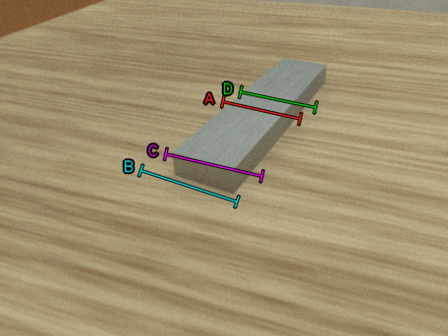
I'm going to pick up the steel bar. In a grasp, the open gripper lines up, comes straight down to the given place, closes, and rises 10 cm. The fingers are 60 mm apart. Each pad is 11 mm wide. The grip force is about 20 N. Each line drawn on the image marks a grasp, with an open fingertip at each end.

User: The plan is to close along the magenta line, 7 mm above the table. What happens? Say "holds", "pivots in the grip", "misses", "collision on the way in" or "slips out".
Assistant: pivots in the grip
